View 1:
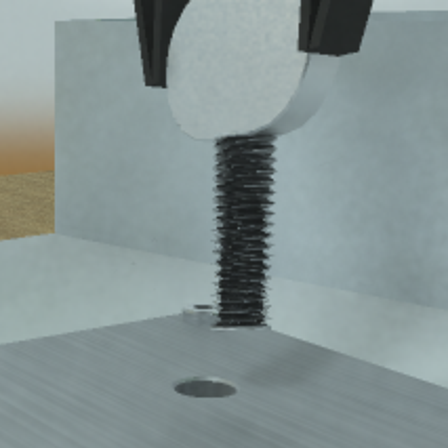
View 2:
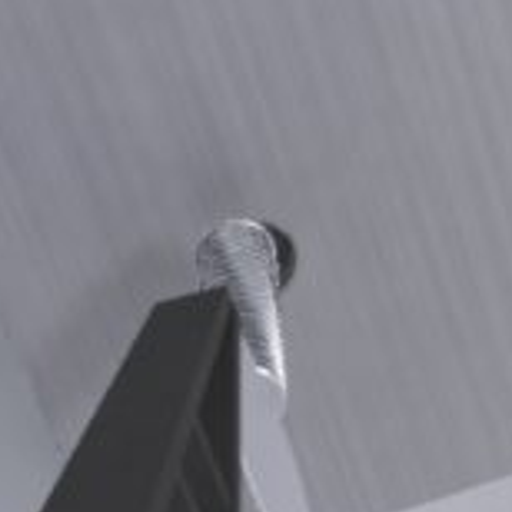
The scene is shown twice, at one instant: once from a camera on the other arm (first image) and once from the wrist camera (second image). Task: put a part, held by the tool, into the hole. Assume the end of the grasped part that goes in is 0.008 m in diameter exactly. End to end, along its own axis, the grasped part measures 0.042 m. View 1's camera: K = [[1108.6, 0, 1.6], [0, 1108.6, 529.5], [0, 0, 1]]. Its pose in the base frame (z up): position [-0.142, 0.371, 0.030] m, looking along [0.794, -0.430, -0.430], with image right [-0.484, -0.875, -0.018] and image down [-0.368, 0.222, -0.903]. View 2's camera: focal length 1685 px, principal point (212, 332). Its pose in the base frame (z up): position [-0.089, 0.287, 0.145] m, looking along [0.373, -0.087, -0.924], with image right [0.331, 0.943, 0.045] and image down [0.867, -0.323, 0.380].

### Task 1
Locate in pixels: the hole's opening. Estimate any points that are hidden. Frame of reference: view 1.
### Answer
(205, 387)

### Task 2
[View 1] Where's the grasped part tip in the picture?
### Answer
(240, 330)

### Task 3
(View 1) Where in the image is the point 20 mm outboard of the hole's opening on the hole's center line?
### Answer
(215, 235)

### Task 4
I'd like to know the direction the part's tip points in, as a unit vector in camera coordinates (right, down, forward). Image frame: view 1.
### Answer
[0.02, 0.98, 0.21]

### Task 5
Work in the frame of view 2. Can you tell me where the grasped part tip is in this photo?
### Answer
(235, 251)

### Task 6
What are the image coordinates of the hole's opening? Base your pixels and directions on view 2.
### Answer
(256, 262)

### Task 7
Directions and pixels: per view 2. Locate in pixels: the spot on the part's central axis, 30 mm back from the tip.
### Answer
(243, 448)

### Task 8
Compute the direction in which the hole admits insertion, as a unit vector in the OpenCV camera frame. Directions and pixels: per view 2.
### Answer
[-0.05, -0.38, 0.92]

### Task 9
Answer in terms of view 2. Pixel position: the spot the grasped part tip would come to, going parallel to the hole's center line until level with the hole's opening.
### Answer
(230, 222)

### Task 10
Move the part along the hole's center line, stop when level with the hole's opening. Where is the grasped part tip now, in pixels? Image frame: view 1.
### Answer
(235, 395)

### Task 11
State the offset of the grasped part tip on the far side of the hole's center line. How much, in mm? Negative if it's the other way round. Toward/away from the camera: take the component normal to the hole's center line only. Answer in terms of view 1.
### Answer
-3.1

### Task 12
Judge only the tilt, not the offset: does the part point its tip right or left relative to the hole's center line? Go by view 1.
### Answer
right

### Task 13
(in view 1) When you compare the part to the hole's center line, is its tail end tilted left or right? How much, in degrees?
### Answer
left, 3°

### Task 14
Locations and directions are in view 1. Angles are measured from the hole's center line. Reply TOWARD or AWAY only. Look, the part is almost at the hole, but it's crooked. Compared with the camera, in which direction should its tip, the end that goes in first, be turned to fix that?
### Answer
AWAY

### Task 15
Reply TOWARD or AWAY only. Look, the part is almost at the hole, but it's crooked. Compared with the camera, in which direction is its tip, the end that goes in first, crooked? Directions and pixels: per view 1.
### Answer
TOWARD

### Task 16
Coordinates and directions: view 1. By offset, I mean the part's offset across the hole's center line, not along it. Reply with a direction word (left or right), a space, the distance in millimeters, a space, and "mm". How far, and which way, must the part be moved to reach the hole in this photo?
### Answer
left 4.0 mm

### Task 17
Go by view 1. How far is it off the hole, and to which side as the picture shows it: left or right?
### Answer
4.0 mm to the right

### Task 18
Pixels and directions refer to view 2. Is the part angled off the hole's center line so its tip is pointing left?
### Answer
no

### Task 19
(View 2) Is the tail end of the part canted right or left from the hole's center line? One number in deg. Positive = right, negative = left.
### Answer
-4
